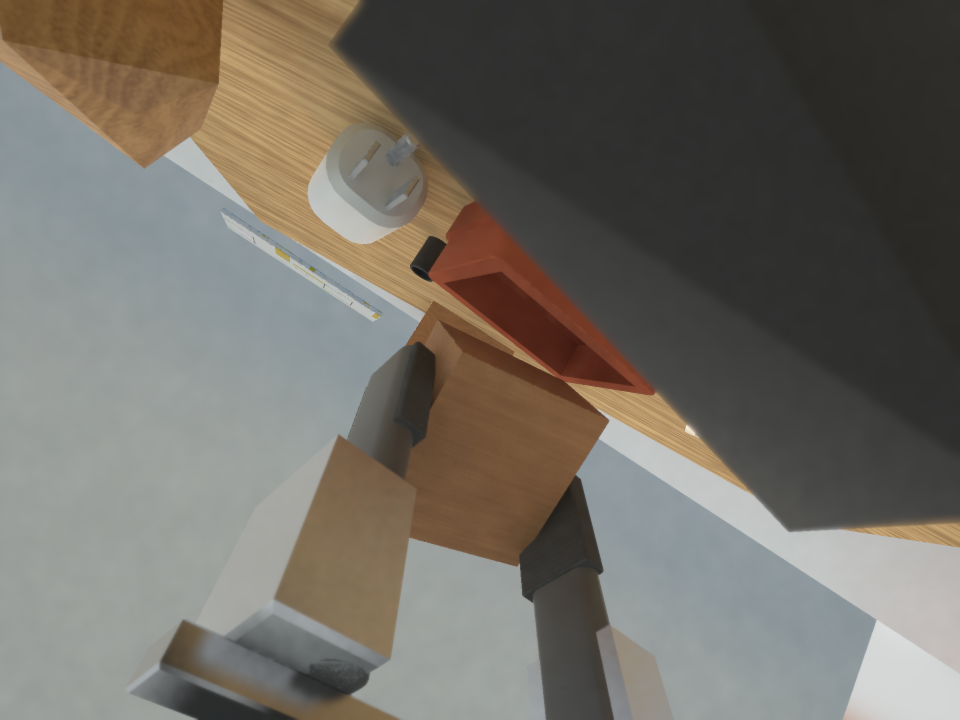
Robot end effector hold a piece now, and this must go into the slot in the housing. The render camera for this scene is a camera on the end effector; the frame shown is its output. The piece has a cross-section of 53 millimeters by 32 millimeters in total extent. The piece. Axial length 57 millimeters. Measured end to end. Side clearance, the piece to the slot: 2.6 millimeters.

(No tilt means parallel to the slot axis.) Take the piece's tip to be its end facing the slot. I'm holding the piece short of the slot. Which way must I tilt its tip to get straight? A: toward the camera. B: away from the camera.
B

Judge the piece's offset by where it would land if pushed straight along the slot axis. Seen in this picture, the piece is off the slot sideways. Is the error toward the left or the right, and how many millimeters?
Toward the right, 1 mm

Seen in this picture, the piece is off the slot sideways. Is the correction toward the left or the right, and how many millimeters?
Toward the left, 1 mm
